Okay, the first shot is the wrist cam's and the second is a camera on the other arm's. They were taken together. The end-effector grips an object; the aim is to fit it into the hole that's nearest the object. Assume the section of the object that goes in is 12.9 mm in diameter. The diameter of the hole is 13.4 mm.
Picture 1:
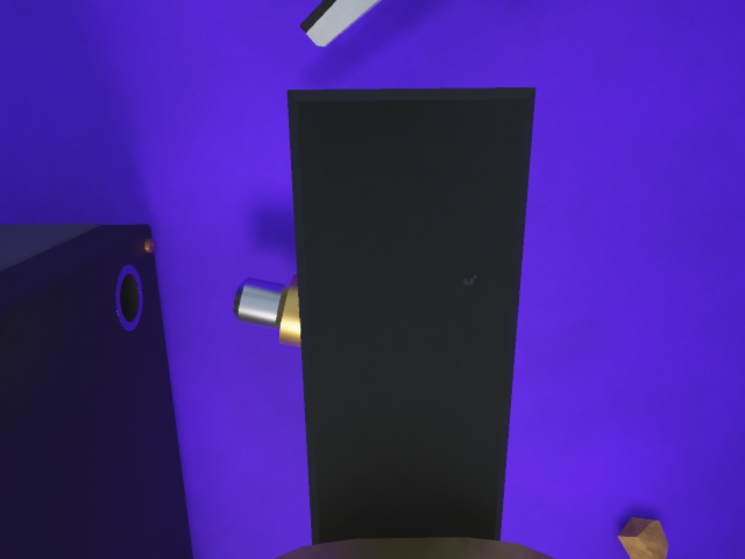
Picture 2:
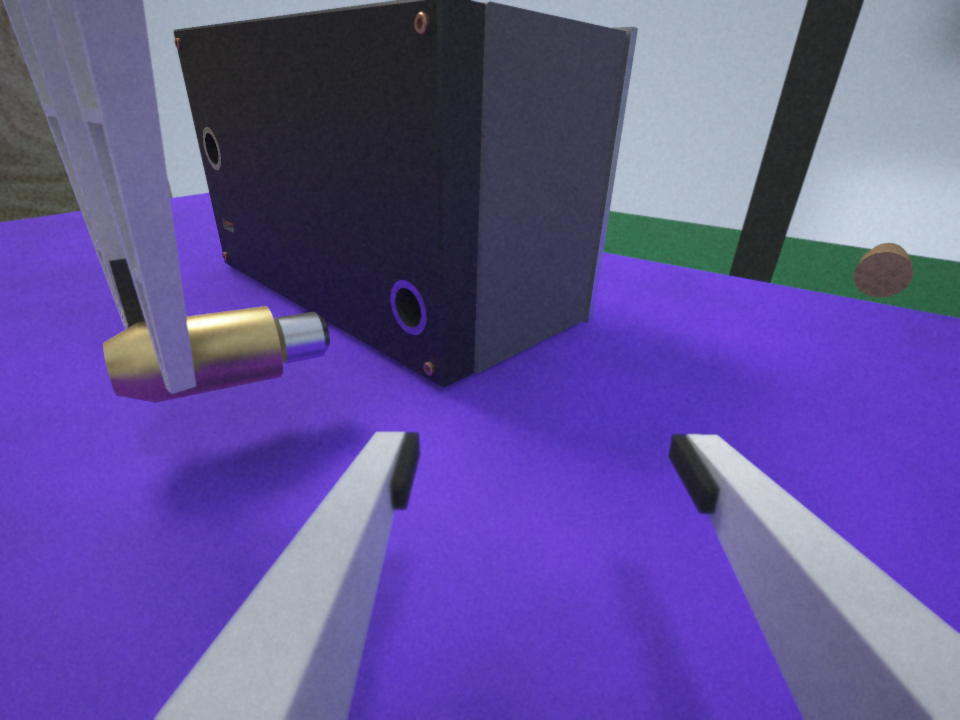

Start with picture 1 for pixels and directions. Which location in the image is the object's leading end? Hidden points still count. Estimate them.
(237, 298)
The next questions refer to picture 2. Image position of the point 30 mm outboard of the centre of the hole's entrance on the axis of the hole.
(324, 335)
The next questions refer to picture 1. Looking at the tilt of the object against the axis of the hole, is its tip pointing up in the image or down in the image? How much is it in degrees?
13 degrees up
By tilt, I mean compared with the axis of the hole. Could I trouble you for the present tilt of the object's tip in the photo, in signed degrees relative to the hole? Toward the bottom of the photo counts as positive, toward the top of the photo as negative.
-13°
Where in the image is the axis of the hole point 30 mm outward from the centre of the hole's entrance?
(239, 295)
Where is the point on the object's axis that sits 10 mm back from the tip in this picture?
(273, 305)
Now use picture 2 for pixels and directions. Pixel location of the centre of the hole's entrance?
(408, 307)
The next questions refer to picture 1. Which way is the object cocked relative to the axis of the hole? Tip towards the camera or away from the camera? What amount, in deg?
1 degree towards
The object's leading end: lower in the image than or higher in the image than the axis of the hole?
lower
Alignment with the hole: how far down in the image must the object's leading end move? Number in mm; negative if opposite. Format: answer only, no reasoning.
-1
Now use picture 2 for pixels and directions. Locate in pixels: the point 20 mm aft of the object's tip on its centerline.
(249, 345)
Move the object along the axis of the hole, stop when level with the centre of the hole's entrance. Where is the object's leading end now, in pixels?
(406, 306)
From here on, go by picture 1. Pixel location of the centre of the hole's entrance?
(129, 297)
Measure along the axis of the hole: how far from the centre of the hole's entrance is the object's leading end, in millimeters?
29 mm
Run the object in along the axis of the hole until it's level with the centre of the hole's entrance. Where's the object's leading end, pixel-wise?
(130, 301)
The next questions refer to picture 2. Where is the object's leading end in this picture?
(324, 333)
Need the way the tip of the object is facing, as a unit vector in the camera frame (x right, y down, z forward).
[0.83, -0.19, 0.52]
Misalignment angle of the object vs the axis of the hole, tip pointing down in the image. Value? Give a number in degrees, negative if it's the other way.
9
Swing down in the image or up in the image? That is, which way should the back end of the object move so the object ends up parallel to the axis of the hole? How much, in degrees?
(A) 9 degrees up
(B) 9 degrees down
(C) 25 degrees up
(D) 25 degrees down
B
